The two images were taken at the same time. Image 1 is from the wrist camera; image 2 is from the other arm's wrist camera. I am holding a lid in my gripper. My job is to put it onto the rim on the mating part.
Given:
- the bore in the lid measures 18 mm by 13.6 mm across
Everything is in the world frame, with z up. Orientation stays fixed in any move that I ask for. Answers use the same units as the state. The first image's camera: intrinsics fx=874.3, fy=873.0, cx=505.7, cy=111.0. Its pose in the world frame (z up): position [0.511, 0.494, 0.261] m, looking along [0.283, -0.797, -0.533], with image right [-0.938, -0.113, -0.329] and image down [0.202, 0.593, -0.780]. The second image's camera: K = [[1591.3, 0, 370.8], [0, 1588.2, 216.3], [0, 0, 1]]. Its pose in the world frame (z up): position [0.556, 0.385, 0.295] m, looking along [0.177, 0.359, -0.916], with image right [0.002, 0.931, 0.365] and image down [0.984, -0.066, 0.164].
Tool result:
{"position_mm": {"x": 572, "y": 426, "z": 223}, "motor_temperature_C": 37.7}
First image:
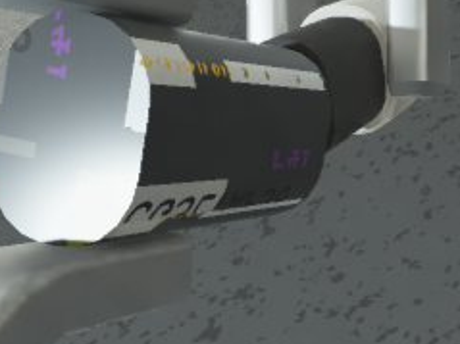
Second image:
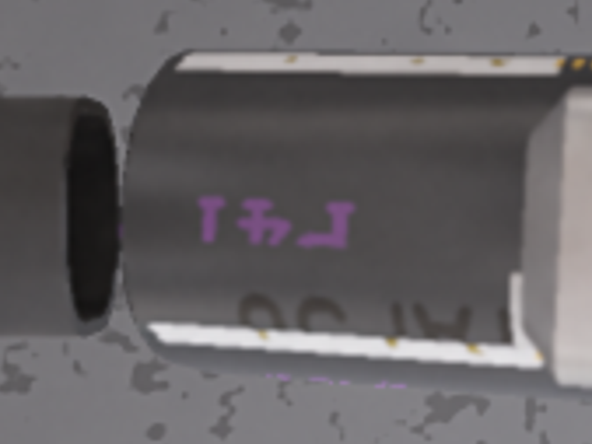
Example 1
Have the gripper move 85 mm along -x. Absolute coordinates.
{"x": 487, "y": 426, "z": 223}
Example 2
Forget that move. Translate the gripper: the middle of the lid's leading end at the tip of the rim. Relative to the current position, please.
{"x": 0, "y": -6, "z": 0}
